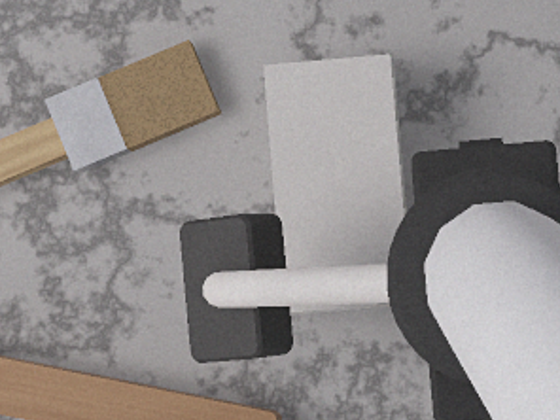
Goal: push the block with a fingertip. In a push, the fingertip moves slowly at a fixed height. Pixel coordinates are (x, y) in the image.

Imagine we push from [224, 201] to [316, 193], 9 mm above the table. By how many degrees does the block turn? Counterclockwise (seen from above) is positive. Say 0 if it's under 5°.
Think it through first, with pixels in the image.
In the image, it goes mostly right.
The center of mass is at [340, 187].
The push's line passes through the center of mass.
Pushing right, through the center of mass, slides it with almost no turn.
Answer: 0
